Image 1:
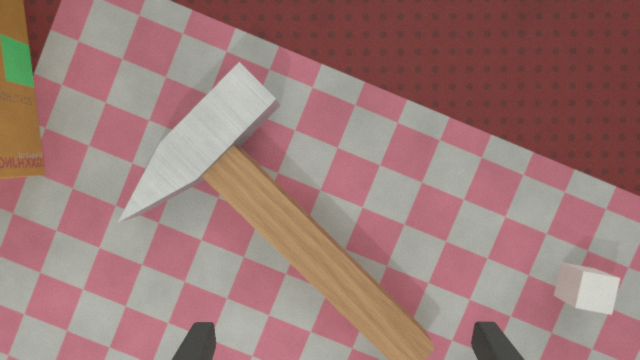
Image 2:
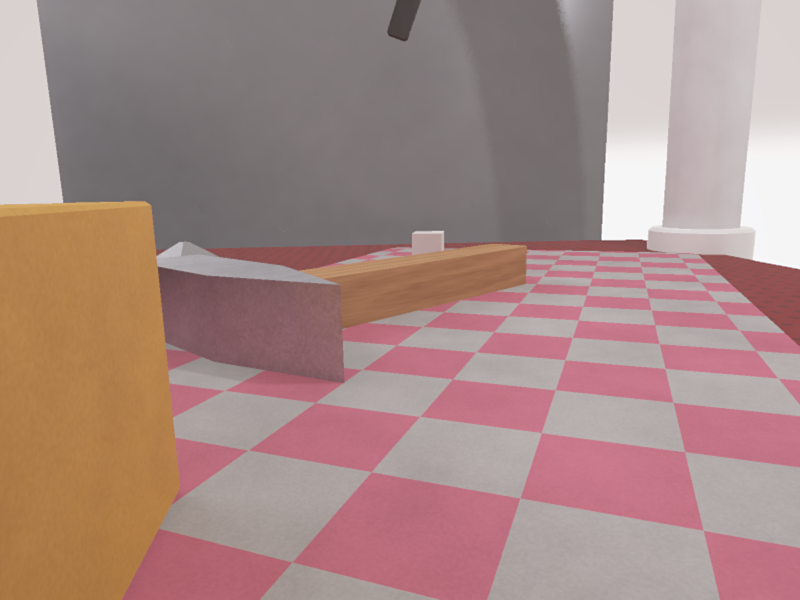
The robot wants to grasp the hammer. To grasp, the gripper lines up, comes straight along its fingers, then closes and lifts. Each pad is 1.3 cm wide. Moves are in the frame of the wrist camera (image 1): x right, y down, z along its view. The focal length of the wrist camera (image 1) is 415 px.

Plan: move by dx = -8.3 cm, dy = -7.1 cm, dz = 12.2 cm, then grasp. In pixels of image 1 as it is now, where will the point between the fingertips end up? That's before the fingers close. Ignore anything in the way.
[203, 152]

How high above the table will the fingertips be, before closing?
2.0 cm

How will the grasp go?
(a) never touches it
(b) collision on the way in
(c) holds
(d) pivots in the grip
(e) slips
e
